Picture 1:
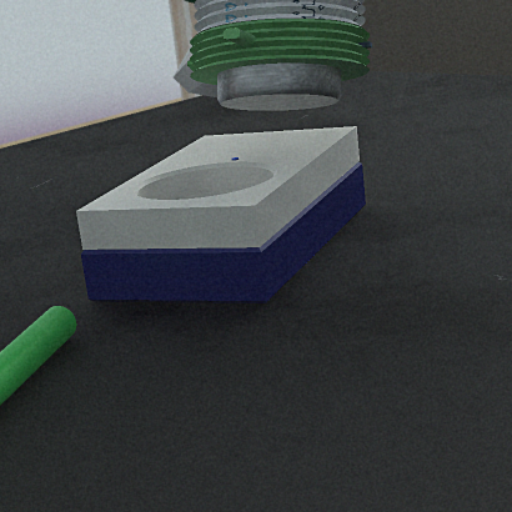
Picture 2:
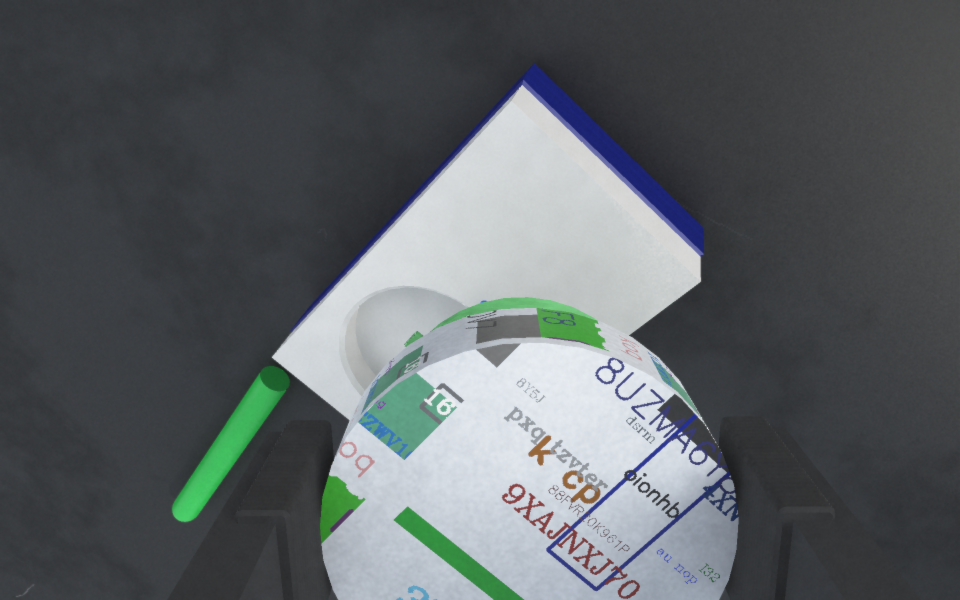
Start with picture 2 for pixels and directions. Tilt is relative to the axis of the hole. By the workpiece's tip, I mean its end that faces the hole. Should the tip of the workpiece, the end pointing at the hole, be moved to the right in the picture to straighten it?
Yes
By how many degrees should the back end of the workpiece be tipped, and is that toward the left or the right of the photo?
7°, toward the left.
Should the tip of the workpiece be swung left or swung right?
It should be swung right.
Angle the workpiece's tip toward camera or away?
toward
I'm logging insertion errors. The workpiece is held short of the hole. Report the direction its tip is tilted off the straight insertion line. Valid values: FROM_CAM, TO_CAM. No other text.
FROM_CAM
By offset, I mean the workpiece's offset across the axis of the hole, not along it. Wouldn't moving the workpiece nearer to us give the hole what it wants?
No
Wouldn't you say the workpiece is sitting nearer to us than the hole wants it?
Yes
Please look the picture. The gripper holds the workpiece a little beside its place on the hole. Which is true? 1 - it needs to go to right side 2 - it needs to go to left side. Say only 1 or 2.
2
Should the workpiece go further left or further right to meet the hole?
left
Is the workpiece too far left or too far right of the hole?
right
